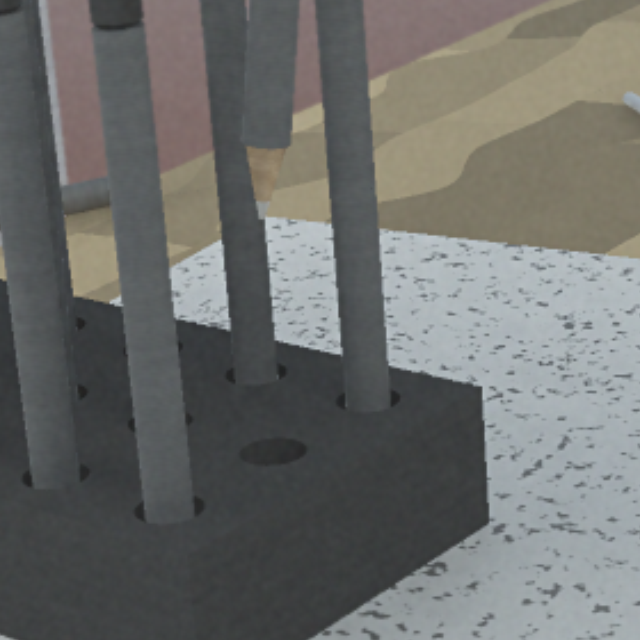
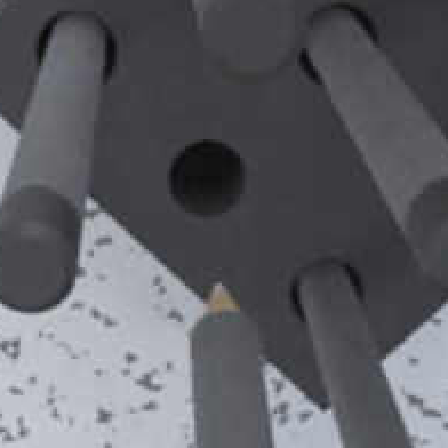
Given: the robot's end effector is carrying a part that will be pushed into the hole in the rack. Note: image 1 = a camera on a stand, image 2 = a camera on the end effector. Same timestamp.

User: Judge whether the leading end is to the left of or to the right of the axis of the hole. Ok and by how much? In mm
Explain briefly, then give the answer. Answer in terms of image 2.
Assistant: Leading end at (218, 286), hole at (207, 179)
Gap along the axis ≈ 41.2 mm
Pushed straight in, it lands at (205, 189)
Its miss has a component of 3.2 px left
Scale that way ≈ 6.78 px/mm
Offset = 3.2 / 6.78 = 0.5 mm
=> 0.5 mm left

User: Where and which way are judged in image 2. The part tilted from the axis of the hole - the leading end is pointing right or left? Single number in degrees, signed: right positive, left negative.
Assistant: 1

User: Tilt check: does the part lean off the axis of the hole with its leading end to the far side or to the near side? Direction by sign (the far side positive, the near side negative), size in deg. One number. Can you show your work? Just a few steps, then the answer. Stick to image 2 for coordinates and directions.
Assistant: If it were straight, the part would be seen about 20° from end-on
It's seen about 28° from end-on
Its rear end leans 28 - 20 = 8° to the far side, so its leading end points to the near side
=> -8

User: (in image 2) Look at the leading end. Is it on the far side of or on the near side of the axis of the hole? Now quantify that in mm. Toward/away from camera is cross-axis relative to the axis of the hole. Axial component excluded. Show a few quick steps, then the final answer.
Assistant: Image 2: leading end at (218, 286), hole at (207, 179)
Image 1: leading end at (261, 218), hole at (273, 451)
Let g be the gap along the axis, d the offset away from image 2's camera, and s the offset to the right in image 2
s ≈ -0.5 mm
In image 2 it looks 12.8 mm out along the axis: 0.28 g + 0.96 d = 12.8
In image 1 it looks 37.8 mm out along the axis: 0.92 g + 0.07 d + 0.39 s = 37.8
Solving: g = 41.2 mm, d = 1.3 mm
=> 1.3 mm to the far side

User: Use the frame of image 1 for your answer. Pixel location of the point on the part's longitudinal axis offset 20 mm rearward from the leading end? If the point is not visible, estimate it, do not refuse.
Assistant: (268, 99)

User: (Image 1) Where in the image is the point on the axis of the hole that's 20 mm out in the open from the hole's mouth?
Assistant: (263, 341)

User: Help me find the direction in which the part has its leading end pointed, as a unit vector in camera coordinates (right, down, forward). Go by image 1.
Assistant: [-0.05, 0.94, 0.34]

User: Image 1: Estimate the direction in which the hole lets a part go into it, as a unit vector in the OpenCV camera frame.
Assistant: [0.08, 0.94, 0.34]

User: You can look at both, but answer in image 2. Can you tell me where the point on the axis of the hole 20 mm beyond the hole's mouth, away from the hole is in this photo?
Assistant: (213, 220)

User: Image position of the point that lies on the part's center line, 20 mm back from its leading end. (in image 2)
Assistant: (227, 373)

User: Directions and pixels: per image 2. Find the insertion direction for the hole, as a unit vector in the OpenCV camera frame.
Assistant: [0.00, -0.50, 0.86]

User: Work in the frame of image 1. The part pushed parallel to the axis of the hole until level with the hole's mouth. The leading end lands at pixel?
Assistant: (282, 451)
